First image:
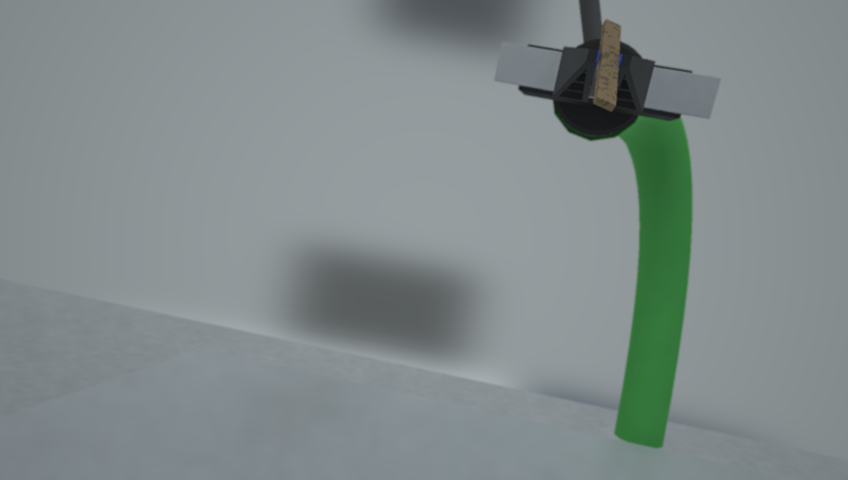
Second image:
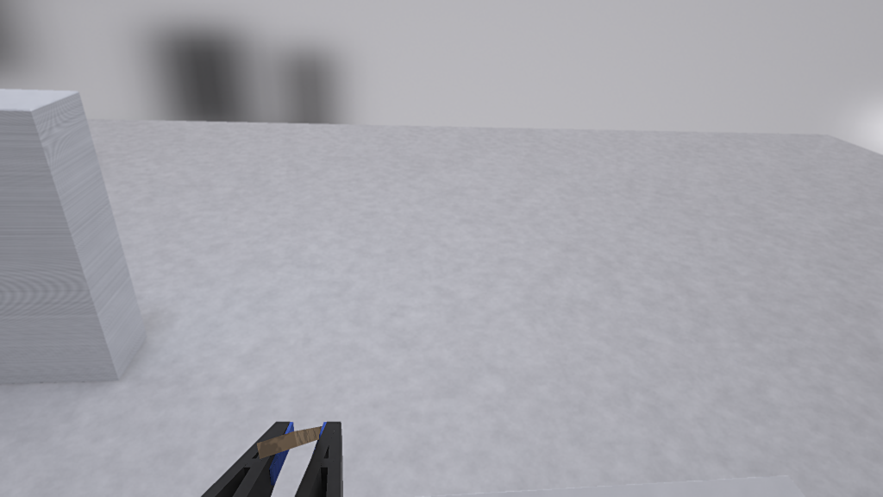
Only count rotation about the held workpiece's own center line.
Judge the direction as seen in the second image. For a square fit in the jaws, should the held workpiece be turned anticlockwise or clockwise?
Clockwise
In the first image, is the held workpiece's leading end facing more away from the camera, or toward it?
Toward
